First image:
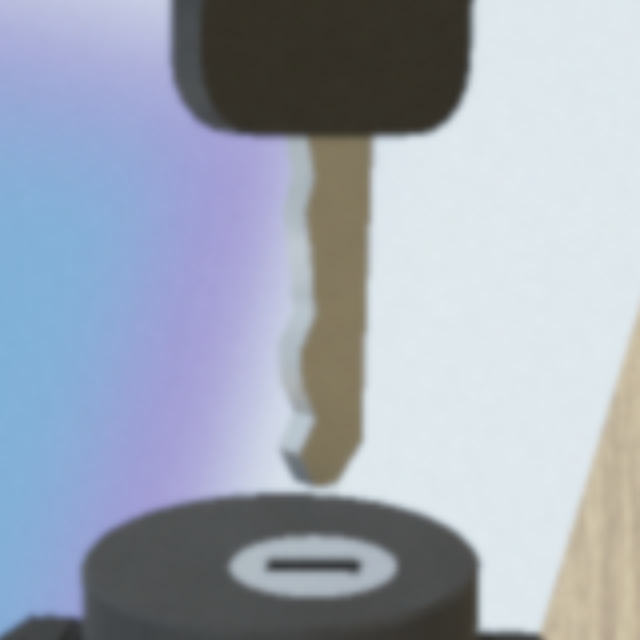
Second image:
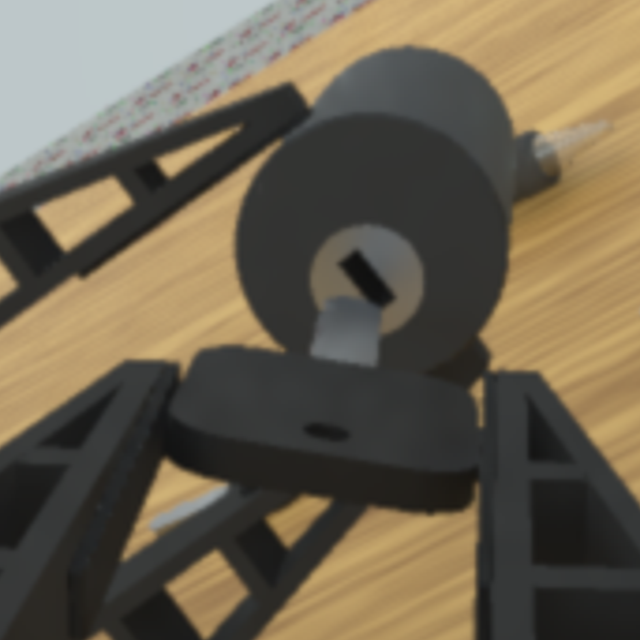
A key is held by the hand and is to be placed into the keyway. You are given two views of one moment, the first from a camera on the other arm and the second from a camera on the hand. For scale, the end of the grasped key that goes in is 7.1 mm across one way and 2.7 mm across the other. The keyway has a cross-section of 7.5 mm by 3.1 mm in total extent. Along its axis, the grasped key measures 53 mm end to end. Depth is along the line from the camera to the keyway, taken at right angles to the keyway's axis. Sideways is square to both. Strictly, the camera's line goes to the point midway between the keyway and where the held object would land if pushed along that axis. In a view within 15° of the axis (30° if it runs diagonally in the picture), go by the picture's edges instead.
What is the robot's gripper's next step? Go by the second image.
Swing the key's back end 3 deg left and 3 deg farther from the camera, pivoting on its tip. Roll it 42 deg clockwise, as seen from its back end. Move the key 0.8 mm right and 1.5 mm closer to the camera. Then push it straight in.

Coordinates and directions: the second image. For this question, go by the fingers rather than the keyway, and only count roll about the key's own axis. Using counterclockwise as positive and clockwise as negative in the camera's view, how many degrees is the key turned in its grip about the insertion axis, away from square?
-9°

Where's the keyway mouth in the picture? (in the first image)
(313, 565)

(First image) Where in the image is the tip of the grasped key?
(315, 483)

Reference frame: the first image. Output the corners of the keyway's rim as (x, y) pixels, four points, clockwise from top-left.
(267, 558), (361, 559), (360, 573), (264, 572)

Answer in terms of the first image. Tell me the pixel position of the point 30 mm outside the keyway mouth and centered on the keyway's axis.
(318, 191)

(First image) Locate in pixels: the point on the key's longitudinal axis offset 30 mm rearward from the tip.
(328, 95)

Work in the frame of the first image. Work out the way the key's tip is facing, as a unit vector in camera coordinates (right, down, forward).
[-0.04, 0.99, 0.12]

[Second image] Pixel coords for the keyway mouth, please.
(367, 280)

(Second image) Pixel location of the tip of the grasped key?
(349, 308)

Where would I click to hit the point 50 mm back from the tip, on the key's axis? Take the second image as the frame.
(321, 461)

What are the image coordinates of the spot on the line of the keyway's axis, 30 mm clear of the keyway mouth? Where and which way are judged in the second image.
(336, 362)

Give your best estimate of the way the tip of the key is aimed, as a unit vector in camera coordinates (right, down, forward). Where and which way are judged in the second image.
[-0.03, -0.07, 1.00]

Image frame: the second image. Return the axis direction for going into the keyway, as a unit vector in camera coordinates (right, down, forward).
[0.04, -0.10, 0.99]

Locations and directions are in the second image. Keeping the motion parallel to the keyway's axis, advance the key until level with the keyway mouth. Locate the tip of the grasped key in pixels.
(356, 290)

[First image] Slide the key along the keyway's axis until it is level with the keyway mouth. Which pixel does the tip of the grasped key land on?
(314, 573)
